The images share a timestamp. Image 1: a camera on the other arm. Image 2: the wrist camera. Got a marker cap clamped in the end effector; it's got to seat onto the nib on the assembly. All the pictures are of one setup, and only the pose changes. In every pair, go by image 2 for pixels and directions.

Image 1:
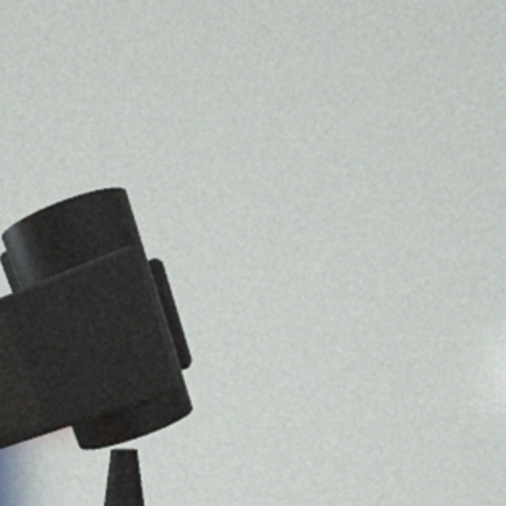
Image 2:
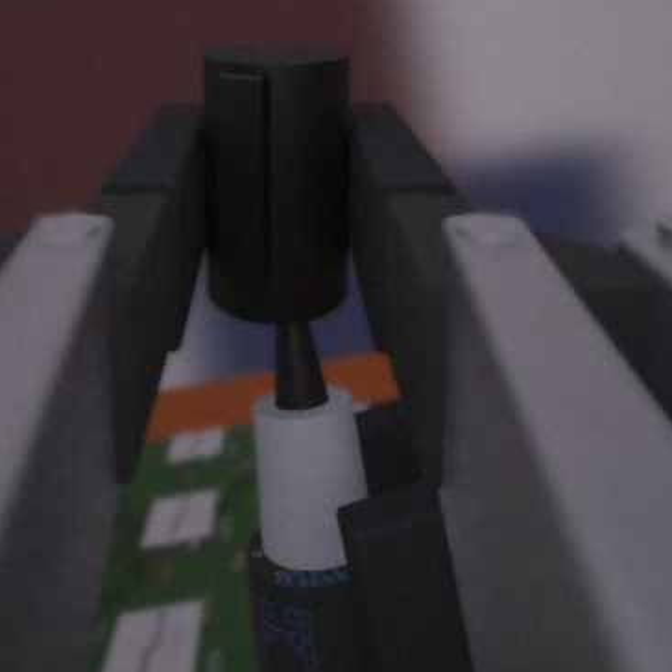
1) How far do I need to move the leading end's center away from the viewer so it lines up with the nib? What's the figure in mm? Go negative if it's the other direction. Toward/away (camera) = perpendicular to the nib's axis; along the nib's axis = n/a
-1.8
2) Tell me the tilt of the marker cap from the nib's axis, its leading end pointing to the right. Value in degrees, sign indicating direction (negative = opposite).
-6.2

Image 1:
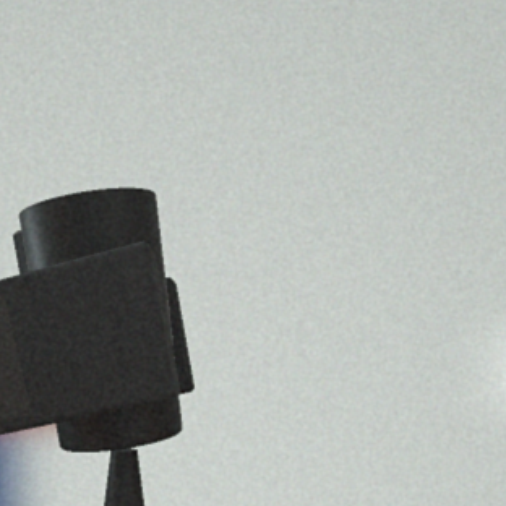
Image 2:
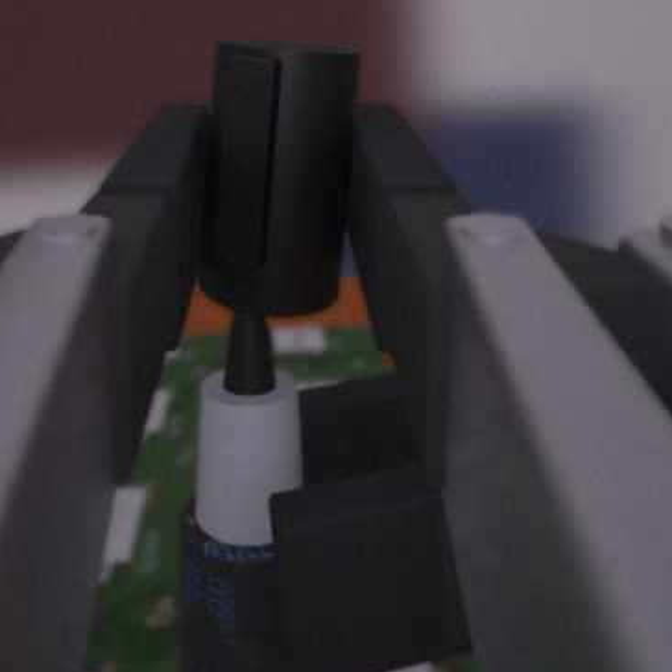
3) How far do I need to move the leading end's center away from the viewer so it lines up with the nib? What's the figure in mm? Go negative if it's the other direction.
0.1
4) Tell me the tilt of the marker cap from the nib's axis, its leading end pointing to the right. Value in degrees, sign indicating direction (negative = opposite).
-4.9
